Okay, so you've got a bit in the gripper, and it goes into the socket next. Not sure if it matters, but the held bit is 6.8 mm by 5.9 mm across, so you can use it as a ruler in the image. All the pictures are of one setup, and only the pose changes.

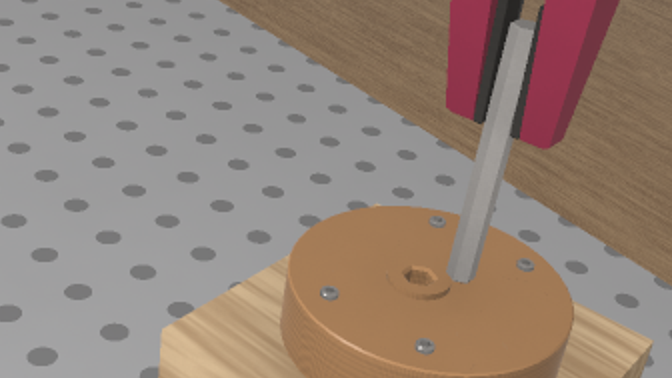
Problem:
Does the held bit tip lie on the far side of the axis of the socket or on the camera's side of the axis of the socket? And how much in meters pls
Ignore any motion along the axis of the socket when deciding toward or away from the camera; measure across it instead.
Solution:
0.000 m
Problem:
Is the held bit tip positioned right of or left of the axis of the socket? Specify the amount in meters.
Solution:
right, 0.009 m
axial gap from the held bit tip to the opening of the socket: 0.003 m

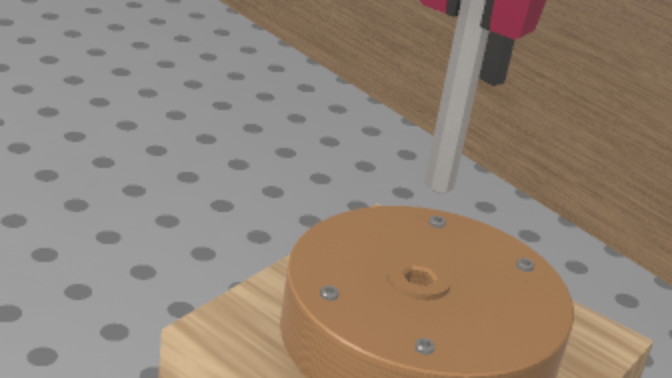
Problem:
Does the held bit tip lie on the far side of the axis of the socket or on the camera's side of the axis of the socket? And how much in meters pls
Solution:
0.000 m
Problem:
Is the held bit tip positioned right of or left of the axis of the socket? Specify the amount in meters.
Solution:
0.000 m
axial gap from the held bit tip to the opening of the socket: 0.024 m

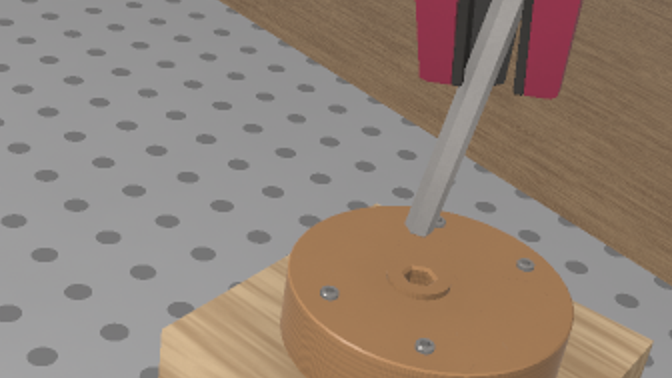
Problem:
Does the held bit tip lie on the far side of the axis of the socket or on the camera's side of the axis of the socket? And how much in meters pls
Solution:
far side, 0.002 m
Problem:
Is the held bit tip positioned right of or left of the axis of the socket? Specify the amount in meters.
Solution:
left, 0.003 m
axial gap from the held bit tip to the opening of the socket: 0.011 m

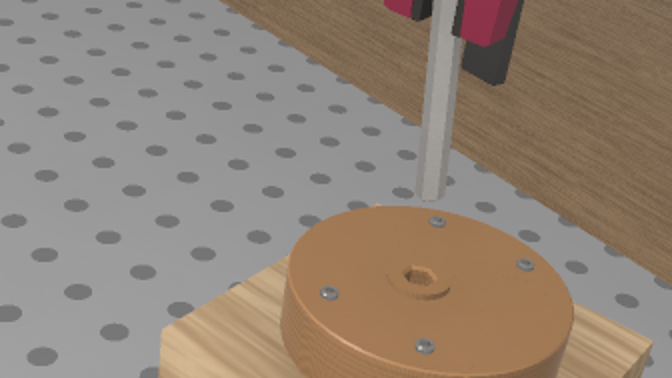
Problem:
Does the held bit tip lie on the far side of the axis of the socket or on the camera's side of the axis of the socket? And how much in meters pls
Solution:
far side, 0.002 m
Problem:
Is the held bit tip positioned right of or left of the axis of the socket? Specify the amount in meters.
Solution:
left, 0.002 m
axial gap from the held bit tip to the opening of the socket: 0.020 m

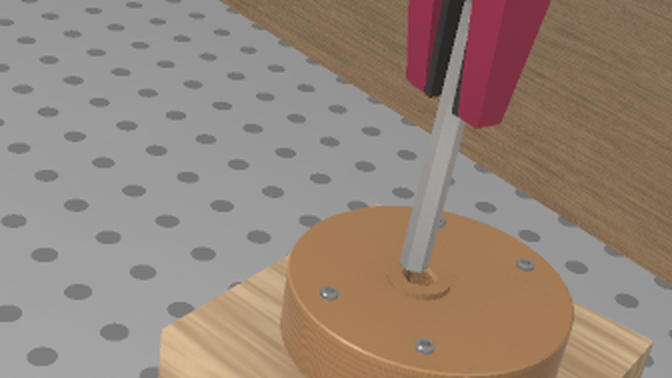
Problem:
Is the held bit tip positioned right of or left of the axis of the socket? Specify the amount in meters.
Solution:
left, 0.002 m
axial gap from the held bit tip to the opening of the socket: 0.002 m
